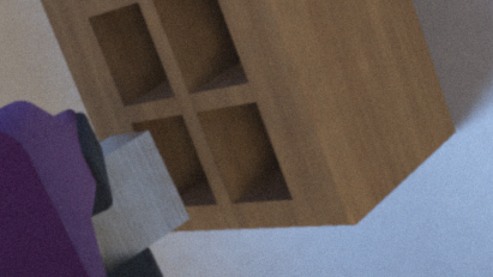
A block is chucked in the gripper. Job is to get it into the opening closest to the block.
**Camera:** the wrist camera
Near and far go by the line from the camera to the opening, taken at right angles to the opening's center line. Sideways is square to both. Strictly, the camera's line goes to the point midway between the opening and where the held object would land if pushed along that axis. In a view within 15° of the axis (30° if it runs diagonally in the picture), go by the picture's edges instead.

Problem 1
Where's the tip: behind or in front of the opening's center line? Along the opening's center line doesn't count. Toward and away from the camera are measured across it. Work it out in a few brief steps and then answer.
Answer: Tip at (151, 175), opening at (173, 163)
Gap along the axis ≈ 10.6 mm
Pushed straight in, it lands at (184, 152)
Its miss has a component of 15.3 px toward the viewer
Scale that way ≈ 3.3 px/mm
Offset = 15.3 / 3.3 = 4.6 mm
So: in front
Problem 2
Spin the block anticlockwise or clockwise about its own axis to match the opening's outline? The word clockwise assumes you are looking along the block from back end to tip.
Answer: clockwise
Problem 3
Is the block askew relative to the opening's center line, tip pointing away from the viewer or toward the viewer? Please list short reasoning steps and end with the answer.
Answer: If it were straight, the block would be seen about 50° from end-on
It's seen about 62° from end-on
Its back end leans 62 - 50 = 12° away from the viewer, so its tip points toward the viewer
So: toward
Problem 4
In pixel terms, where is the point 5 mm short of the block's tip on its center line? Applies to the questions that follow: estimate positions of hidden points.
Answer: (132, 187)
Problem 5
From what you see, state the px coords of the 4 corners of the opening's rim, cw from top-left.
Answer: (130, 123), (182, 114), (217, 204), (165, 208)
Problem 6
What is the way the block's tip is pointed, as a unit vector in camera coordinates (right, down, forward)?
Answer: [0.78, -0.46, 0.42]
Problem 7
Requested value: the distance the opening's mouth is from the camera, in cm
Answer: 19.8 cm
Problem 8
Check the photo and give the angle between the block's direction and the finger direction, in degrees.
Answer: 60°
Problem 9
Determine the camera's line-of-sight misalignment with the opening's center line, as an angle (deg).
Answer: 48°
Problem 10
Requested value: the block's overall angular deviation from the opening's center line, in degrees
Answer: 12°
